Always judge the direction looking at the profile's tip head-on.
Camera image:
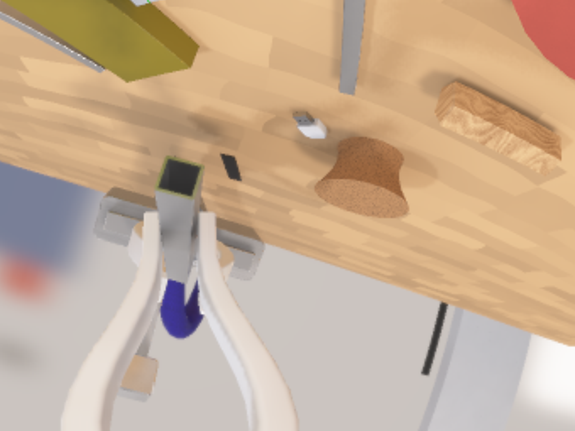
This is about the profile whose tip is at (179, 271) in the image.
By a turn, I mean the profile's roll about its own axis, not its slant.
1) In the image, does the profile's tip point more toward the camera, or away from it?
Away

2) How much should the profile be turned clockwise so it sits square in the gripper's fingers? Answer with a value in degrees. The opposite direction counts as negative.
+17
